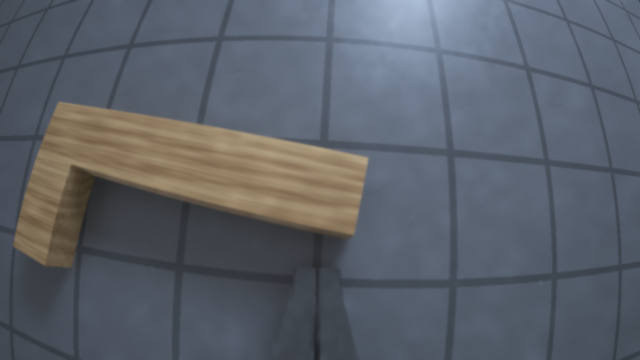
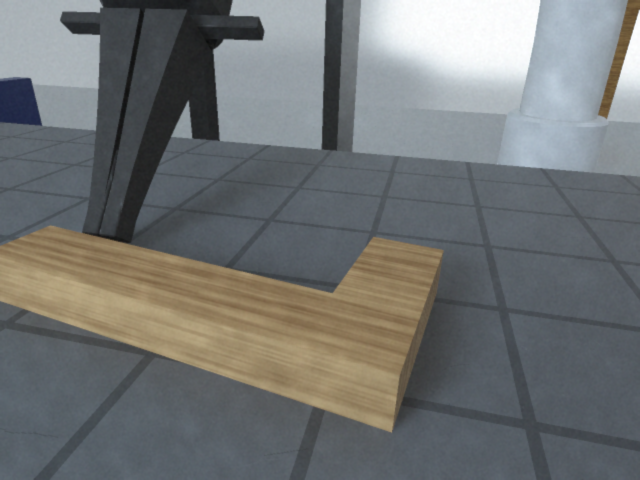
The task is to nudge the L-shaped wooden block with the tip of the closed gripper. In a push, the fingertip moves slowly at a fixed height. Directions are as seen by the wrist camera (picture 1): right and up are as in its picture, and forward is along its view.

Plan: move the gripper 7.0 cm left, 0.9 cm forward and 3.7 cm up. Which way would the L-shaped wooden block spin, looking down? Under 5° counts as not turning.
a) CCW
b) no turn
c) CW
a

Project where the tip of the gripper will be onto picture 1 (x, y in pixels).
(144, 174)
